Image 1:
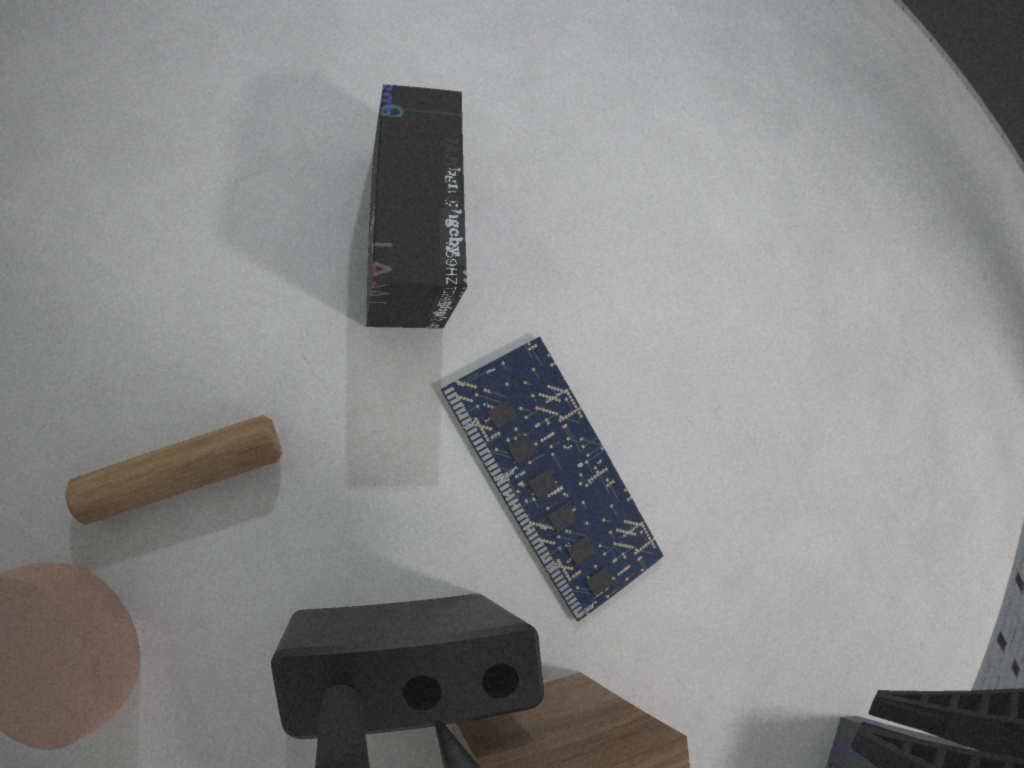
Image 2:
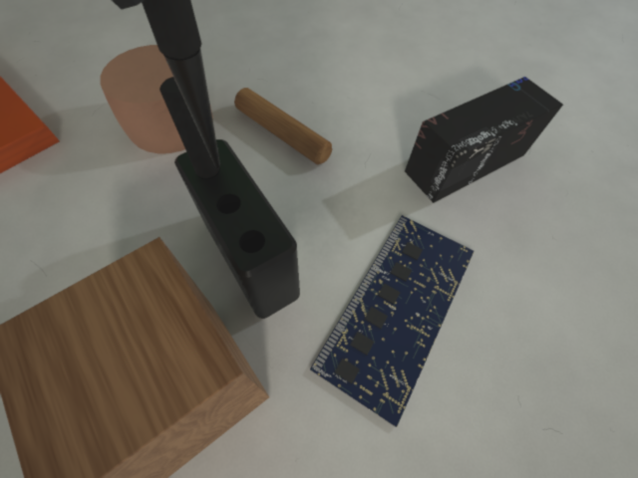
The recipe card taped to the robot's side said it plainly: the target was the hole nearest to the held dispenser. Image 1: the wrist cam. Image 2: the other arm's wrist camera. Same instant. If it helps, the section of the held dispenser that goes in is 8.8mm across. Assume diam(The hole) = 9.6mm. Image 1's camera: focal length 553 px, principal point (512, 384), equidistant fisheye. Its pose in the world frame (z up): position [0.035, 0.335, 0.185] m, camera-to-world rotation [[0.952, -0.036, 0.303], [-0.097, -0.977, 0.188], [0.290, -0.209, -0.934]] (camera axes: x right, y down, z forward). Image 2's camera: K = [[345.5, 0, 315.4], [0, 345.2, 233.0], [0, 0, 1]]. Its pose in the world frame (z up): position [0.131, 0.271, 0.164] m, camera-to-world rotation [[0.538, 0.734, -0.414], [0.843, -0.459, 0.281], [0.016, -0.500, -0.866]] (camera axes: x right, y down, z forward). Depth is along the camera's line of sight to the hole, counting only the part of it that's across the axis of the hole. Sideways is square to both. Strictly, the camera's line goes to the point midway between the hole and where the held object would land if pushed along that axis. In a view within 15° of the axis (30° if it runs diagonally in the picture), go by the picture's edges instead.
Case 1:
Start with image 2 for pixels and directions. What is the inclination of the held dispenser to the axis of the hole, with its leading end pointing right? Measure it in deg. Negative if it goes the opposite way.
-1
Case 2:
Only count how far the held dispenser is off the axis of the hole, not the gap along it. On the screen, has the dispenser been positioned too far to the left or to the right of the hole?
It has been positioned too far to the right.
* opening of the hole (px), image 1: (422, 693)
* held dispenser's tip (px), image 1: (438, 723)
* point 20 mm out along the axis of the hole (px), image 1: (435, 722)
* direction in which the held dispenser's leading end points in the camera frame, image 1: [-0.28, 0.23, 0.93]
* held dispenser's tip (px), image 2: (217, 166)
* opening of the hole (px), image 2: (228, 203)
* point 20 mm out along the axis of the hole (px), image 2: (216, 170)
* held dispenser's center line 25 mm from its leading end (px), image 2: (198, 104)
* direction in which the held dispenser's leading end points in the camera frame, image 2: [-0.03, 0.52, 0.86]
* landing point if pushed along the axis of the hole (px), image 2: (230, 203)
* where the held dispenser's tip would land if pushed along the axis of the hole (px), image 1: (423, 690)
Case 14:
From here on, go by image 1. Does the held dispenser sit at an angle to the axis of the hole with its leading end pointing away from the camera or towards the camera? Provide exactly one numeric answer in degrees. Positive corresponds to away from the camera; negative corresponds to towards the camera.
+1
